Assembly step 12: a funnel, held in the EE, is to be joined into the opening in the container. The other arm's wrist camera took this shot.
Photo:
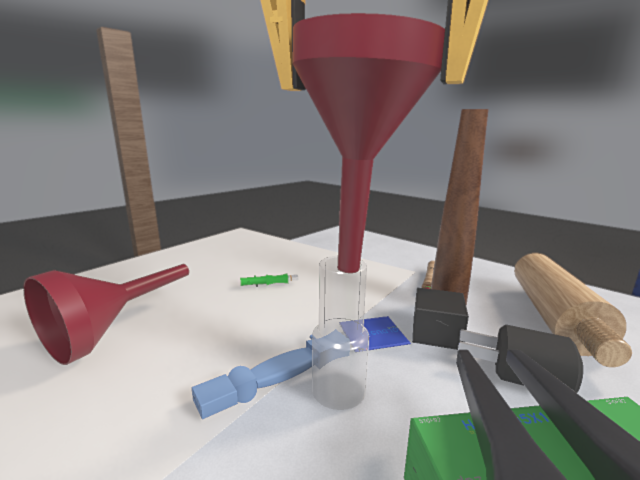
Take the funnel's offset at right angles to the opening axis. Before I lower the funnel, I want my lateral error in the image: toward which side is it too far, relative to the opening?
The right.
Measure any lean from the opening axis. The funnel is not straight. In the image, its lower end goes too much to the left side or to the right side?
left
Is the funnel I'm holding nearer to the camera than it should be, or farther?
It's nearer than it should be.
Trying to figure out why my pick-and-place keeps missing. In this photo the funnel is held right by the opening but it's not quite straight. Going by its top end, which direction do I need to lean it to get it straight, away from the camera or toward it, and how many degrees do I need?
Away from the camera, 2.0°
